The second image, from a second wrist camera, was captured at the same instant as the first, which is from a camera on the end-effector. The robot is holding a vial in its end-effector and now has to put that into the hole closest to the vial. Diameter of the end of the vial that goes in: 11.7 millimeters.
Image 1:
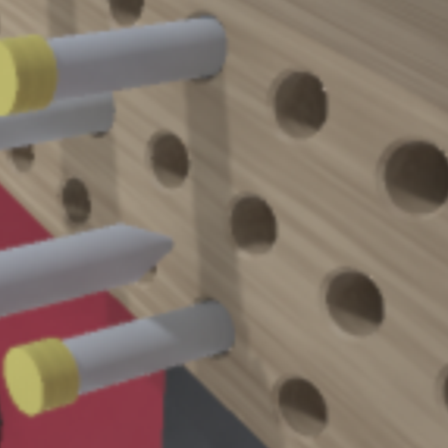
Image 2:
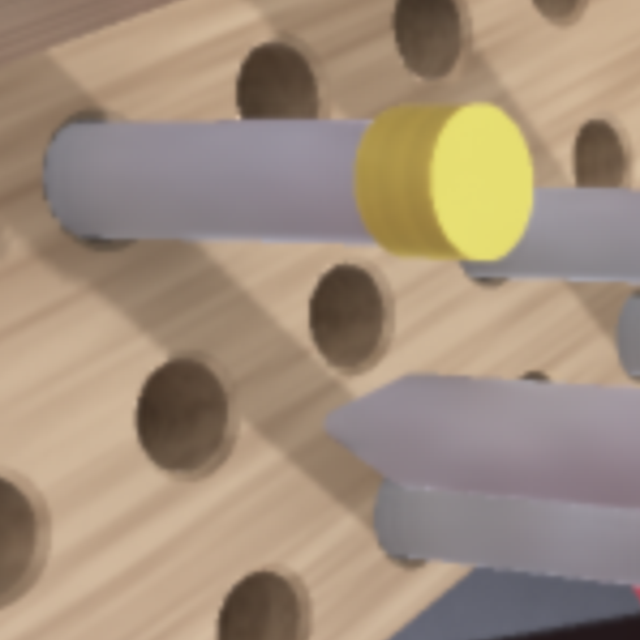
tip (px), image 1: (168, 243)
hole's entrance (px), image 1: (249, 226)
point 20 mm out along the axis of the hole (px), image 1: (171, 245)
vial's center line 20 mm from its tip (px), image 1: (84, 263)
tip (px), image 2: (334, 423)
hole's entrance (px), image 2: (189, 416)
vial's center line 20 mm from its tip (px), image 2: (487, 436)
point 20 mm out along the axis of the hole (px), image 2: (329, 428)
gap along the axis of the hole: 20 mm
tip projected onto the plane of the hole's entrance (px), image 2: (195, 412)
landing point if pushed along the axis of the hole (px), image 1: (246, 224)
